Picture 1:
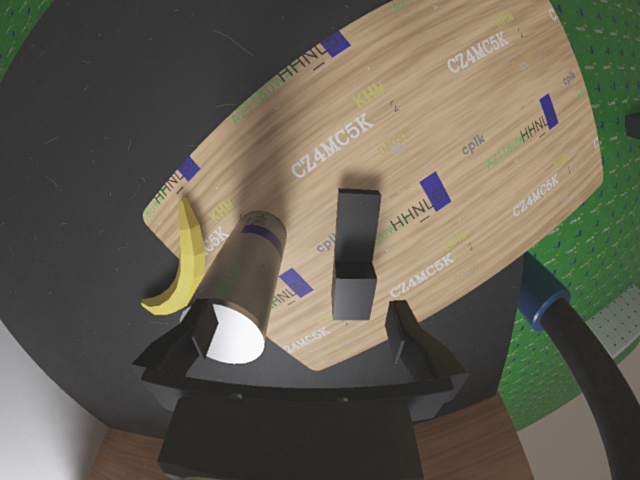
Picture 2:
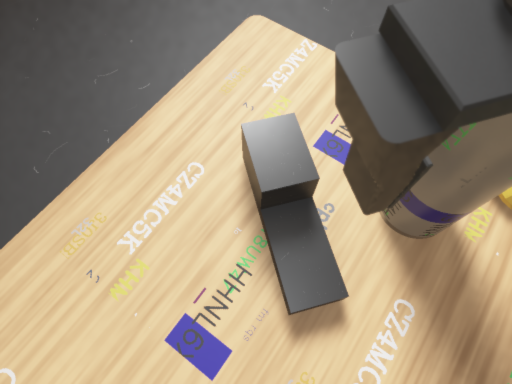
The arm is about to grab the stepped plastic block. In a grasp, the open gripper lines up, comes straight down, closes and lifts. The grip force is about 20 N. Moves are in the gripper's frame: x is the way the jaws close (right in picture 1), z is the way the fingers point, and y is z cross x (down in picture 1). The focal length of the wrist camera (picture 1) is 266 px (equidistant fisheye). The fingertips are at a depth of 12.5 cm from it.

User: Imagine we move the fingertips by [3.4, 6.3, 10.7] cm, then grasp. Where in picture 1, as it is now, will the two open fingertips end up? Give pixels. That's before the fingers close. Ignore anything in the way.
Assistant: [300, 285] and [389, 283]

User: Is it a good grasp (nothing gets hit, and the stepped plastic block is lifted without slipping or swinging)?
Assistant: Yes.

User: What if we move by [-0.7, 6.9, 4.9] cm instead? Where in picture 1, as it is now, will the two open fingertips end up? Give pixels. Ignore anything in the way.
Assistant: [245, 332] and [352, 334]

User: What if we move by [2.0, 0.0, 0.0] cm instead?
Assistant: [252, 313] and [423, 310]
